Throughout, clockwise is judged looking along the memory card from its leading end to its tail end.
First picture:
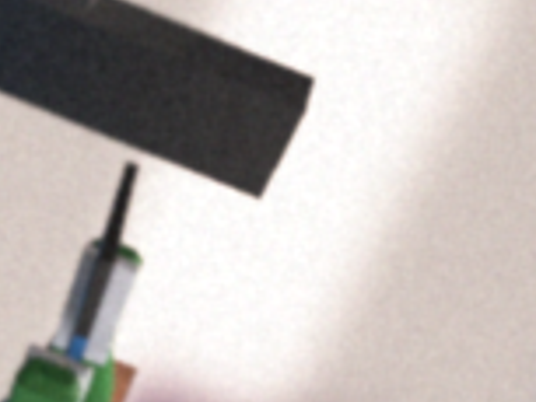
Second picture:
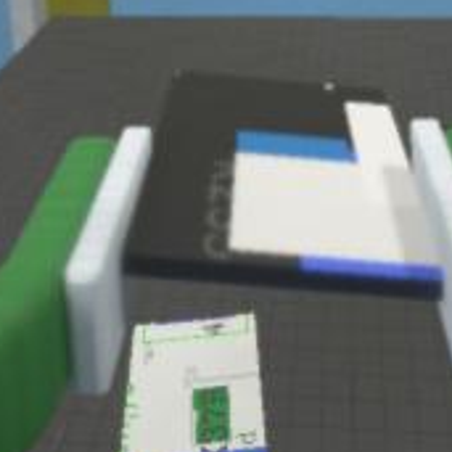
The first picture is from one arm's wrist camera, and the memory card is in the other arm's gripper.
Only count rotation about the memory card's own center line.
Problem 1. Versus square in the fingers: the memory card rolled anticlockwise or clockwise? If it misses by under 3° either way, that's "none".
Anticlockwise
